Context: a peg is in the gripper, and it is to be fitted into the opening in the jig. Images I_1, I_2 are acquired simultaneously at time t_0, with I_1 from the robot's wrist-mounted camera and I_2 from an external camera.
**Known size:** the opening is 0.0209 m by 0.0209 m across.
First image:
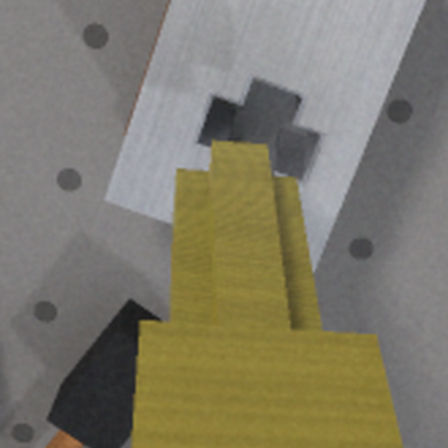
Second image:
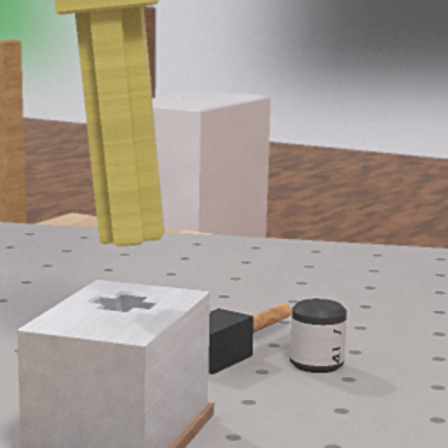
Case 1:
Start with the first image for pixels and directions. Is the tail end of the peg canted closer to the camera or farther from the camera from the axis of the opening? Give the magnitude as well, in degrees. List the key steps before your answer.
If it were straight, the peg would be seen about 21° from end-on
It's seen about 23° from end-on
Its tail end leans 23 - 21 = 2° farther from the camera, so its leading end points closer to the camera
=> Farther, 2°
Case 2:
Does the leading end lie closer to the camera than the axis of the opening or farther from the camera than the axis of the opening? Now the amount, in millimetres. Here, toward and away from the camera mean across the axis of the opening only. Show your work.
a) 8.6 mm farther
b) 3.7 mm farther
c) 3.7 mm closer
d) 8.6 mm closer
The first image: leading end at [234, 196], opening at [258, 140]
The second image: leading end at [132, 240], opening at [123, 301]
Let g be the gap along the axis, d the offset away from the first image's camera, and s the offset to the right in the first image
s ≈ -2.2 mm
In the first image it looks 10.2 mm out along the axis: 0.33 g + 0.95 d + 0.01 s = 10.2
In the second image it looks 20.3 mm out along the axis: 0.96 g + 0.28 d + 0.07 s = 20.3
Solving: g = 20.2 mm, d = 3.7 mm
=> b
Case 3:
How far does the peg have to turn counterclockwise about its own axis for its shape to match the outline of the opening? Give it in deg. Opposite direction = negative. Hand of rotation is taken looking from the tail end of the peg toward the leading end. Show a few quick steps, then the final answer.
Across its leading end, its midline runs from [180, 192] to [287, 199]
Matched to the opening, that would run from [183, 179] to [284, 211]
So it's rolled about 14° counterclockwise
=> -14
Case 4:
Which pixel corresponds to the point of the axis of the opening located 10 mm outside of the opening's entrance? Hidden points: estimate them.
[254, 158]
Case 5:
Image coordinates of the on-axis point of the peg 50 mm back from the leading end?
[243, 333]
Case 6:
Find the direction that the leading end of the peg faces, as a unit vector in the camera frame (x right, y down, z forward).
[-0.09, -0.45, 0.89]
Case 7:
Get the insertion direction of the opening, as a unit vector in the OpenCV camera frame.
[0.01, -0.42, 0.91]
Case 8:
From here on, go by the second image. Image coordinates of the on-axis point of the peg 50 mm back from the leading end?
[117, 87]
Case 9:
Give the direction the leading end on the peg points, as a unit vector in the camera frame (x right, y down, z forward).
[0.10, 0.96, 0.26]
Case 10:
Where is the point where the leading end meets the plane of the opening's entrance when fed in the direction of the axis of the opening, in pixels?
[132, 298]
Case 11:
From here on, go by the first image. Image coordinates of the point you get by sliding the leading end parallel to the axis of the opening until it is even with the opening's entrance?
[242, 157]
